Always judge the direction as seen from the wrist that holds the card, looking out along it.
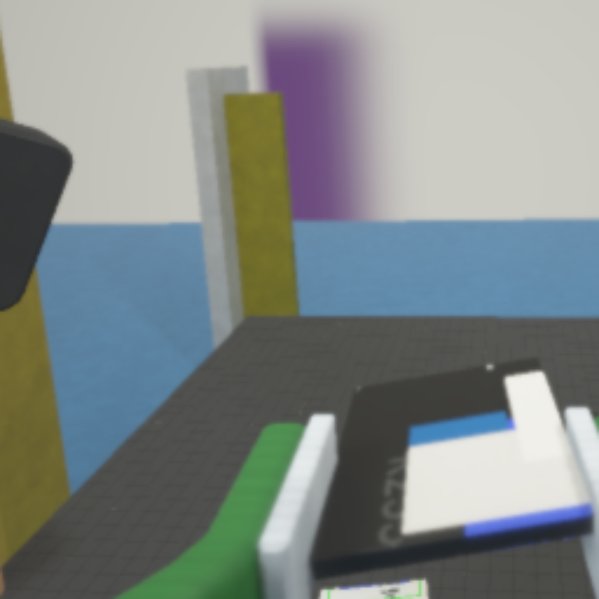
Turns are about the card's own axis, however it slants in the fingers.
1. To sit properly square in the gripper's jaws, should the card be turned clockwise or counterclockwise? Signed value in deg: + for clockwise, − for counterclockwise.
+7.7
